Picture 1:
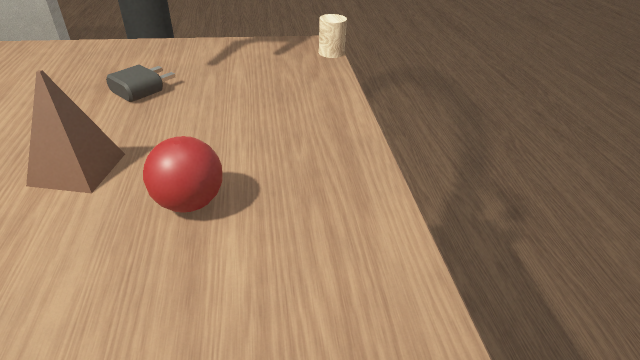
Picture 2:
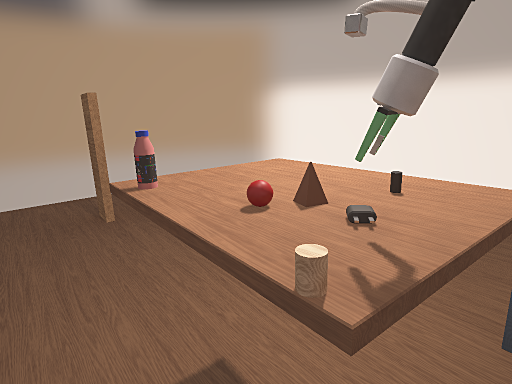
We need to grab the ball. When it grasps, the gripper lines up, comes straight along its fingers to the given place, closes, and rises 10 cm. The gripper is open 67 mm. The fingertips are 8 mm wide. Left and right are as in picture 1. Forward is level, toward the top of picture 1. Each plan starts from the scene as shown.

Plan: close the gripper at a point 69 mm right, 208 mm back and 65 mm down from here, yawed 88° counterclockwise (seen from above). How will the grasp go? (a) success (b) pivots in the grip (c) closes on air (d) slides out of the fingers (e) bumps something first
e

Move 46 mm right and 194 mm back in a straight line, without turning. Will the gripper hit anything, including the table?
No.

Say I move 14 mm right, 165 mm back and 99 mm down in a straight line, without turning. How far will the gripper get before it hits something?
About 142 mm

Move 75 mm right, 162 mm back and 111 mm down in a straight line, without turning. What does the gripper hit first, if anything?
The table

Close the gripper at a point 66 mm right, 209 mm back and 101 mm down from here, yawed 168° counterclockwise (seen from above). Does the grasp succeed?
No.

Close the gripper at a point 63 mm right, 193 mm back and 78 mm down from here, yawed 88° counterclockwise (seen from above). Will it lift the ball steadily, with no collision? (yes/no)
yes

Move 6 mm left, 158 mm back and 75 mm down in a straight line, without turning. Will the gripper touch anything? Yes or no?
Yes

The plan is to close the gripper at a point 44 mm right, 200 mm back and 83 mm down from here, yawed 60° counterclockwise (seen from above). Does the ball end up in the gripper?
No

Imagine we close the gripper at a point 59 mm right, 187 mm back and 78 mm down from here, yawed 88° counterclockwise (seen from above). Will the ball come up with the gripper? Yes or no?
Yes

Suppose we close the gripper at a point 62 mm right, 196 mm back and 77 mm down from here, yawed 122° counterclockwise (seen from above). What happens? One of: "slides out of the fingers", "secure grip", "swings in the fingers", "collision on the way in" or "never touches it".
secure grip

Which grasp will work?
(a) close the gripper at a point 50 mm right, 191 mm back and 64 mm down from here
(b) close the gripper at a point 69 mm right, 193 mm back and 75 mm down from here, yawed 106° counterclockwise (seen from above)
(b)

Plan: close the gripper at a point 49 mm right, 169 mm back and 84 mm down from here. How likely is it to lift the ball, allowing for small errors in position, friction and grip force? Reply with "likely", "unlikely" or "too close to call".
unlikely
